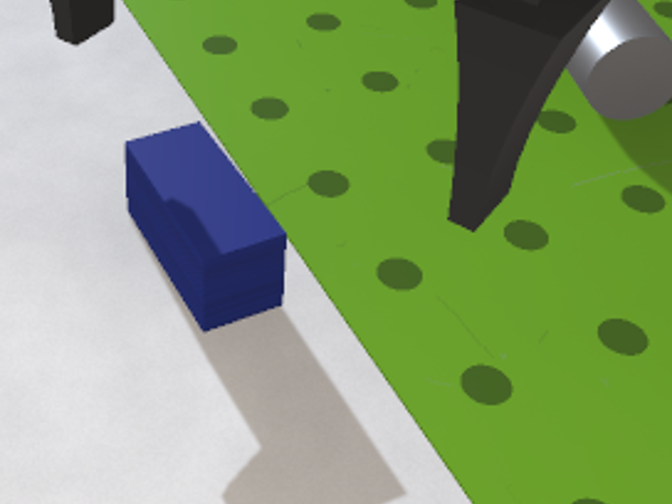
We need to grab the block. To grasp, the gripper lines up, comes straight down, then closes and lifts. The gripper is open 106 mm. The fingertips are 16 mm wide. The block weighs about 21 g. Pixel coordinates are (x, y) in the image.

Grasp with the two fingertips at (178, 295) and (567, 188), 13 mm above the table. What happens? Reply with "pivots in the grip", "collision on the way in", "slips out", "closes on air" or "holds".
slips out
